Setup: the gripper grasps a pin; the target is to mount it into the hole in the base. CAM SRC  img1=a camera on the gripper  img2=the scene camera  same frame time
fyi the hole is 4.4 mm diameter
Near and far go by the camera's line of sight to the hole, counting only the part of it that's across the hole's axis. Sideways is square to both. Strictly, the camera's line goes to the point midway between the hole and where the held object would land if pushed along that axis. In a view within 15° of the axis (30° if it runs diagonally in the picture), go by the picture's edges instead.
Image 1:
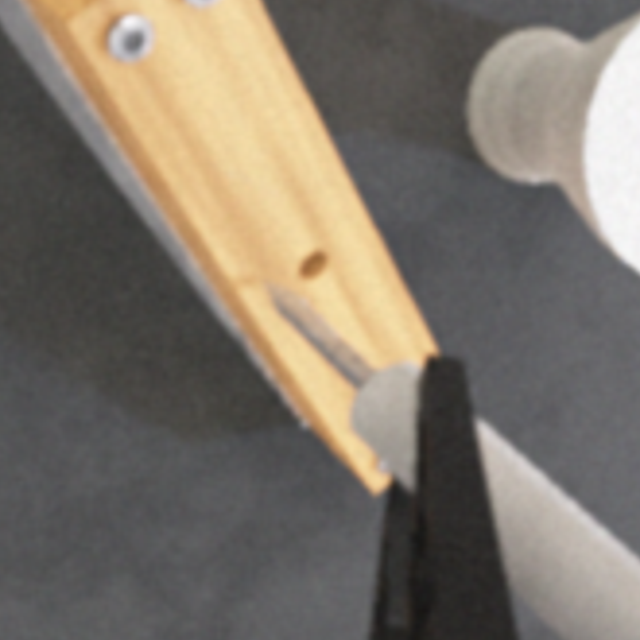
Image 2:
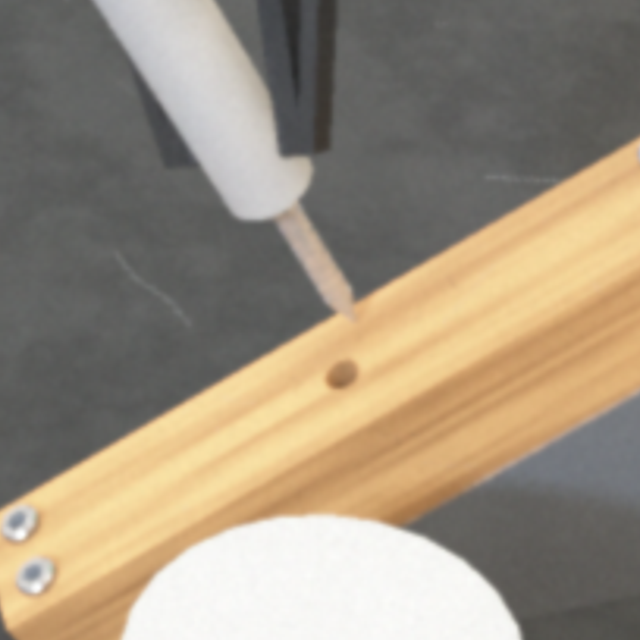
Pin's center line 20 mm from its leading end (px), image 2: (285, 210)
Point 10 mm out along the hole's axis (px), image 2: (307, 321)
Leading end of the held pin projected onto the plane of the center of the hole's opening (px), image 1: (261, 278)
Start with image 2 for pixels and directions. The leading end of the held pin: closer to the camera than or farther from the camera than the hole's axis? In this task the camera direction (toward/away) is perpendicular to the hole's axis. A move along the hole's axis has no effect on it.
Farther
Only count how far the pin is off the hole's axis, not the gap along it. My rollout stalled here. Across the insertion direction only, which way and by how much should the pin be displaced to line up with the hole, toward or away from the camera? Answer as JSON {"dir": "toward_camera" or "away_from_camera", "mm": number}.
{"dir": "toward_camera", "mm": 5.9}
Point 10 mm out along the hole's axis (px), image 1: (360, 310)
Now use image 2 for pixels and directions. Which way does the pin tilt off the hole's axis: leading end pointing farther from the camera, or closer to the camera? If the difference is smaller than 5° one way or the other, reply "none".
none
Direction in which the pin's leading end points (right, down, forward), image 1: [-0.61, -0.41, 0.67]
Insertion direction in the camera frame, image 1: [-0.61, -0.42, 0.67]
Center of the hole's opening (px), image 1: (313, 266)
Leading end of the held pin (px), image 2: (354, 321)
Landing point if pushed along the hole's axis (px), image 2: (356, 324)
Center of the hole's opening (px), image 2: (342, 374)
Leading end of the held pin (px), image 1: (264, 281)
